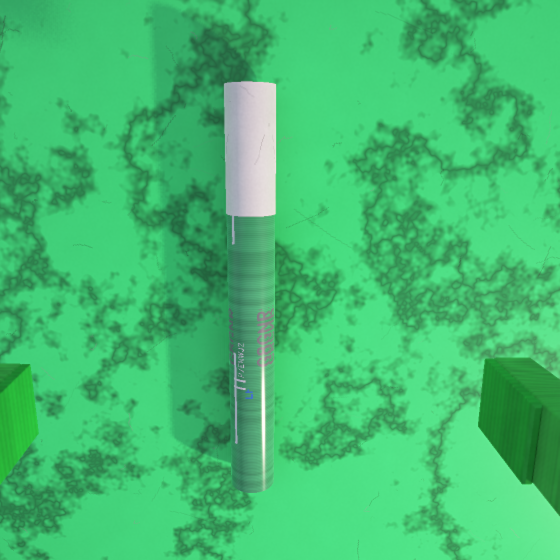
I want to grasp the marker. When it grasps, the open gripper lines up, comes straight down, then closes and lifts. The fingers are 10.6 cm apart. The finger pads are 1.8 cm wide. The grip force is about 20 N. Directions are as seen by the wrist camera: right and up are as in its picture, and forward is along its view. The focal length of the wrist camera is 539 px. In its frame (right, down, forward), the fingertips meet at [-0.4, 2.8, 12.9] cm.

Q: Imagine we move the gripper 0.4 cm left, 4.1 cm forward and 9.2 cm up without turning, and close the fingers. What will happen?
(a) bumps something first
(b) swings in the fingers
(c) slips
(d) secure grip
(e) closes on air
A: d

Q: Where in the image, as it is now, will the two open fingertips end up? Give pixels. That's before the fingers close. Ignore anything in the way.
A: [82, 73] and [419, 76]

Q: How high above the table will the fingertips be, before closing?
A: 0.4 cm

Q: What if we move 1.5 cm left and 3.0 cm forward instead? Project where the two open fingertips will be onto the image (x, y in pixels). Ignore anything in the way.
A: [29, 376] and [391, 371]

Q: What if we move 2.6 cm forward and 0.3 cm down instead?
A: [77, 389] and [446, 384]

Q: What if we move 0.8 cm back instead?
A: [18, 406] and [493, 400]
